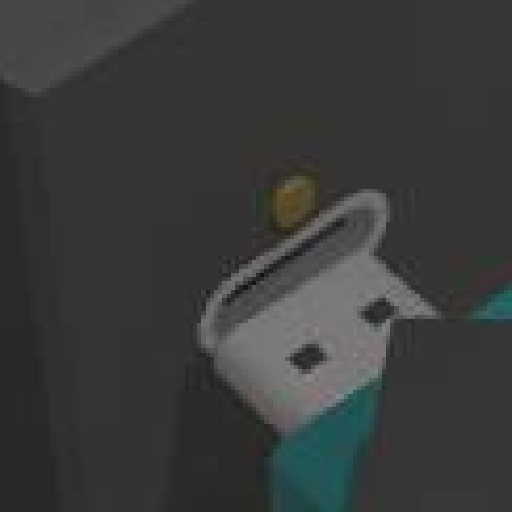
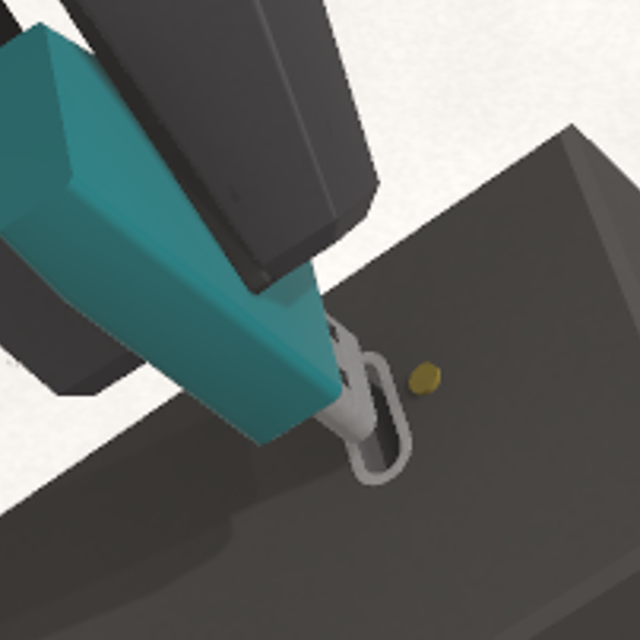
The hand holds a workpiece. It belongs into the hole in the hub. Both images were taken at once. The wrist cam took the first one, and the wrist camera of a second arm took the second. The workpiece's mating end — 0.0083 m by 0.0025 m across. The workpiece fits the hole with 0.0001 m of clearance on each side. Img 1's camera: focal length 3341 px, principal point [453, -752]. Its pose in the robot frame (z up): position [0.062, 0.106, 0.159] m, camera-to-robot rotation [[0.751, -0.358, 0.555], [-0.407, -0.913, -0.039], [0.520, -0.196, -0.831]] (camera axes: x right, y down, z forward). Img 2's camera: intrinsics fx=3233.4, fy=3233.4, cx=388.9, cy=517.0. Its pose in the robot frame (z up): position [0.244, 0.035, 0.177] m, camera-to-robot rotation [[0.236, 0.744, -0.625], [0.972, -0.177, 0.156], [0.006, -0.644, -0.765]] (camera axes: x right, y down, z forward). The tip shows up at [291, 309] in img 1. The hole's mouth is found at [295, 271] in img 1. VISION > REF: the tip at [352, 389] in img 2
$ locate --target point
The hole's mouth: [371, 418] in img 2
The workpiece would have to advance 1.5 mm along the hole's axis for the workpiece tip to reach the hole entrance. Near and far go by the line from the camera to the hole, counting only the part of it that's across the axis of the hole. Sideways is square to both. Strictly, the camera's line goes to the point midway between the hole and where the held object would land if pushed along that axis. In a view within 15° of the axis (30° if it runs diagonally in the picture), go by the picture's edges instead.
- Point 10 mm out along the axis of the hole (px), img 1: [455, 416]
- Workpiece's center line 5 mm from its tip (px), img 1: [370, 381]
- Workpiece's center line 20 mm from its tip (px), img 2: [147, 227]
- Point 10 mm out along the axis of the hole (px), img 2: [273, 341]
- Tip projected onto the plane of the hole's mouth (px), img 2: [366, 400]
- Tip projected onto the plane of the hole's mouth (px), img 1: [269, 288]

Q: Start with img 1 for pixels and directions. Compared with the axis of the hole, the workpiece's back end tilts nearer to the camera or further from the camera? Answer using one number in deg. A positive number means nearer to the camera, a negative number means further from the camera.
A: 0

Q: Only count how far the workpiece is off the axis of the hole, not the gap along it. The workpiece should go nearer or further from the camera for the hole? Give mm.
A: Further, 1 mm.

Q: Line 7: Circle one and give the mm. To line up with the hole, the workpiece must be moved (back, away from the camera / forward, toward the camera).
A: Back, away from the camera, 1 mm

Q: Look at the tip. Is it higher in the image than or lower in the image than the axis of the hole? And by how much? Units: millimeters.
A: 1 mm lower

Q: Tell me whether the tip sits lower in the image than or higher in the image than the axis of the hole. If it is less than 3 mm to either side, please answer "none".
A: none

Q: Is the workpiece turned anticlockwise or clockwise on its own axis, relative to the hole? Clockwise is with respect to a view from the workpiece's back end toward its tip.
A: Clockwise
